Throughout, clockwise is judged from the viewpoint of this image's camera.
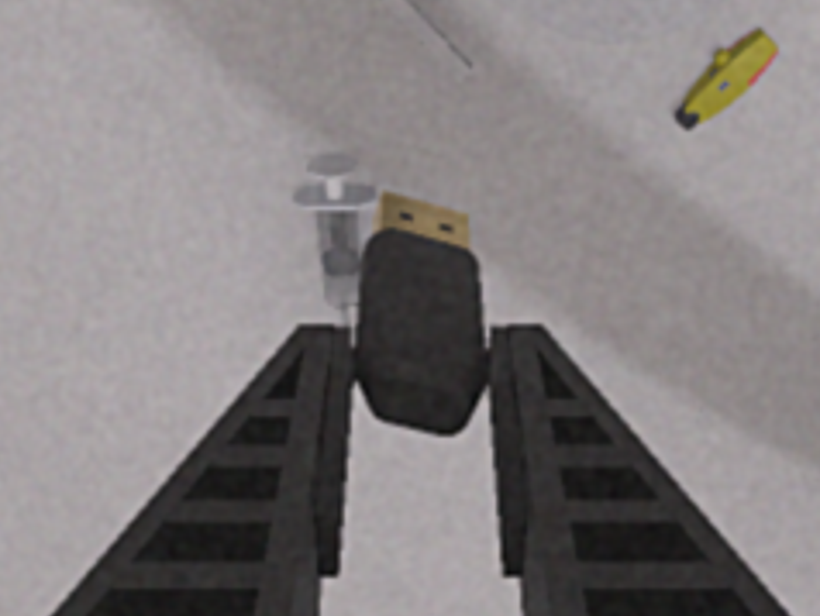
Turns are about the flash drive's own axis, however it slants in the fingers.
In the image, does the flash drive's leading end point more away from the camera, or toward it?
away
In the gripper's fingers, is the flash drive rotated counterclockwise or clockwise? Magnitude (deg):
18 deg clockwise
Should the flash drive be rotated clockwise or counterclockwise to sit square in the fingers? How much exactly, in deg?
18 deg counterclockwise
